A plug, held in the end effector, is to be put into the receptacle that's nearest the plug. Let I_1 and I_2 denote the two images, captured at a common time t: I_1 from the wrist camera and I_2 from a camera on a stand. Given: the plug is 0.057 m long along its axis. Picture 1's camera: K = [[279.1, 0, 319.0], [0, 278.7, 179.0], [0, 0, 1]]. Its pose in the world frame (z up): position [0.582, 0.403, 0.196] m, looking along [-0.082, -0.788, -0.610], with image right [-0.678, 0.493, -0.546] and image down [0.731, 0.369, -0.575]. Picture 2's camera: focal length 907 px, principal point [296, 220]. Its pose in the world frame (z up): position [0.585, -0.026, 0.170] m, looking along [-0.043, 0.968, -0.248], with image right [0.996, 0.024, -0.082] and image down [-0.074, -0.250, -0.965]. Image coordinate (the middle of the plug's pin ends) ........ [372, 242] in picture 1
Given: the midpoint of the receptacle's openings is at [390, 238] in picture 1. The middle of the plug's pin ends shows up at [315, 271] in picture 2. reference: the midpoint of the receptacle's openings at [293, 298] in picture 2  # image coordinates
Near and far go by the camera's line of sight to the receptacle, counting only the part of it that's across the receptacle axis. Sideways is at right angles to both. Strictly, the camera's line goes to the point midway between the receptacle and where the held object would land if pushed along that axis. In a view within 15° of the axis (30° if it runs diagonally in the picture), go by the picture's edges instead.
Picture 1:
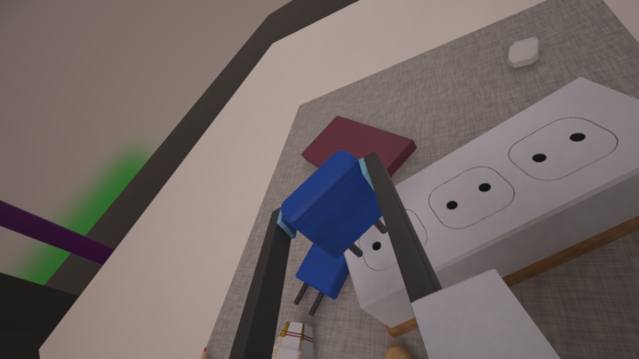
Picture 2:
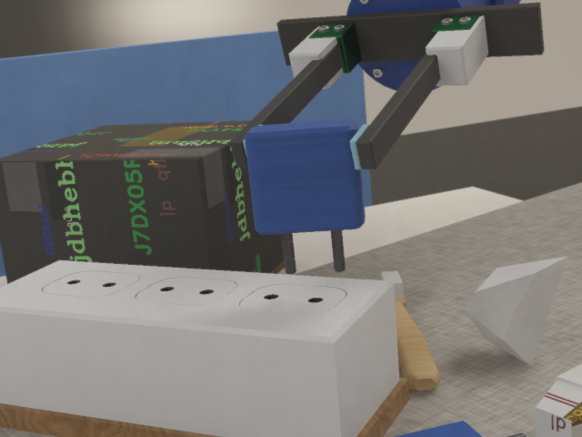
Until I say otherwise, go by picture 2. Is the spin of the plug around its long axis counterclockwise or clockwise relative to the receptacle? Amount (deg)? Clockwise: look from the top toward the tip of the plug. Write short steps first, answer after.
Across its tip, its midline runs from [285, 273] to [345, 270]
Matched to the receptacle, that would run from [288, 270] to [343, 273]
So it's rolled about 18° counterclockwise
Final answer: 18 deg counterclockwise

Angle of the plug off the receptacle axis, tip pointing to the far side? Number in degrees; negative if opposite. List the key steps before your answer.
If it were straight, the plug would be seen about 72° from end-on
It's seen about 70° from end-on
Its top leans 72 - 70 = 2° to the near side, so its tip points to the far side
Final answer: 2

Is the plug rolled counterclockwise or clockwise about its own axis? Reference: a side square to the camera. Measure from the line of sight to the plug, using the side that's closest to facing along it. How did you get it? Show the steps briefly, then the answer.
Across its tip, its midline runs from [285, 273] to [345, 270]
Square to the camera, that would run from [285, 274] to [345, 268]
So it's rolled about 7° clockwise
Final answer: clockwise

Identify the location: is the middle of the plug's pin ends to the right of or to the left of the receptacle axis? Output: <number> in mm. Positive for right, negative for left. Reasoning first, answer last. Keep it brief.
Tip at [315, 271], receptacle at [293, 298]
Gap along the axis ≈ 10.2 mm
Pushed straight in, it lands at [317, 296]
Its miss has a component of 24.3 px right
Scale that way ≈ 2.58 px/mm
Offset = 24.3 / 2.58 = 9.4 mm
Final answer: 9.4

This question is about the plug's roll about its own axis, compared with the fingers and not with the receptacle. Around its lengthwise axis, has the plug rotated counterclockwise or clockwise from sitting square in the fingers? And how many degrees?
21 deg counterclockwise
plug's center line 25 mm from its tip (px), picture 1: [350, 219]
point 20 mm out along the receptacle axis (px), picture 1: [376, 222]
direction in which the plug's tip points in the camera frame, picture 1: [0.56, 0.60, 0.58]
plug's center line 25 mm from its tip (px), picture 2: [309, 209]
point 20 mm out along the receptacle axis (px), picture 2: [288, 249]
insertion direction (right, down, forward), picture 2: [0.08, 0.97, 0.25]
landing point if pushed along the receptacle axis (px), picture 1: [379, 250]

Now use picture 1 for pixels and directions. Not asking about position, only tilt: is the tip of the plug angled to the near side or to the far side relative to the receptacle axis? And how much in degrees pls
2 deg to the near side

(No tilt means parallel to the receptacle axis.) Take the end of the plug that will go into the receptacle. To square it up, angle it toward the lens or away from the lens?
Away from the lens
